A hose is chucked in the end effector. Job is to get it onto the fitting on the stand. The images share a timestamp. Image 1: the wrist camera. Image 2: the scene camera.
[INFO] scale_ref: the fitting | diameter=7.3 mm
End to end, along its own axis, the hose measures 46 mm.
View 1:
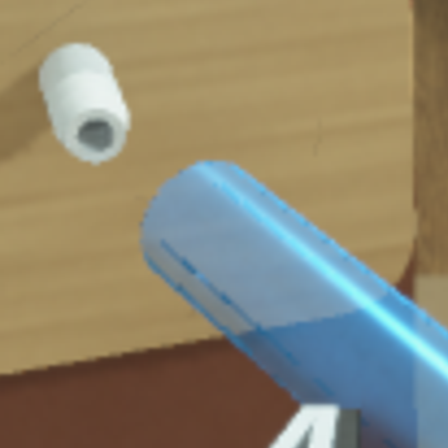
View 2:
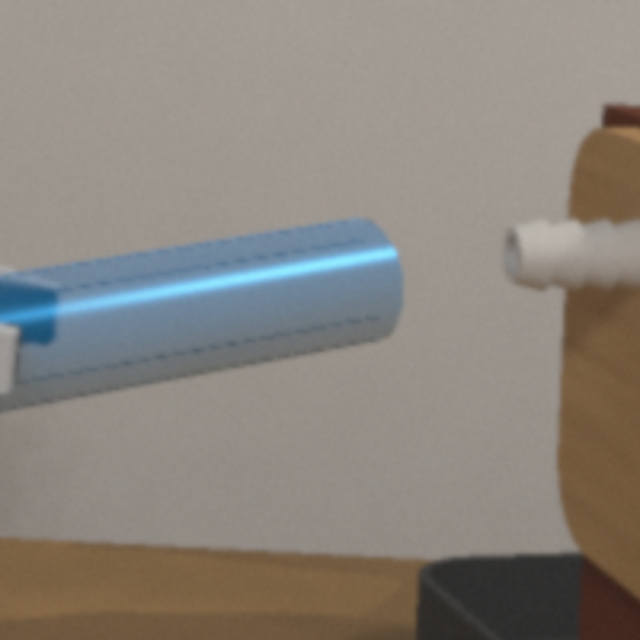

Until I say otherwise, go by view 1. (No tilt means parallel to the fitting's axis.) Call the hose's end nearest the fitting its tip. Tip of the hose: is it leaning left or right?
Left.
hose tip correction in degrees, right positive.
19
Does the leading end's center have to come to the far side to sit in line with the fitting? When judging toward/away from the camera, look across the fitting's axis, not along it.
No
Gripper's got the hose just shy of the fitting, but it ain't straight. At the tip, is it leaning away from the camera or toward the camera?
Toward
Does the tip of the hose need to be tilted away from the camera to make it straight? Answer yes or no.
yes
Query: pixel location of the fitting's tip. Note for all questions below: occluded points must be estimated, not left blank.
(96, 135)
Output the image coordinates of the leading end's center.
(197, 220)
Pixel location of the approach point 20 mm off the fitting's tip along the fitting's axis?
(131, 234)
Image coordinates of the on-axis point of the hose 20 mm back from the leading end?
(326, 328)
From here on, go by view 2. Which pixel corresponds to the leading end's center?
(368, 279)
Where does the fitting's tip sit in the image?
(511, 255)
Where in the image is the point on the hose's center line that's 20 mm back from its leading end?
(197, 308)
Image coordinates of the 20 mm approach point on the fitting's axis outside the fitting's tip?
(321, 255)
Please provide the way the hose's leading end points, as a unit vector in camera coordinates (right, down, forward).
[0.83, -0.07, 0.55]
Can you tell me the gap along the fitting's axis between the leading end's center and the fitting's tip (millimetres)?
17
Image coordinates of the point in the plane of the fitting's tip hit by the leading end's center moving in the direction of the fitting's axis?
(531, 279)
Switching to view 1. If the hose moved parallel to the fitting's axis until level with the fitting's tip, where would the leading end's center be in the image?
(162, 138)
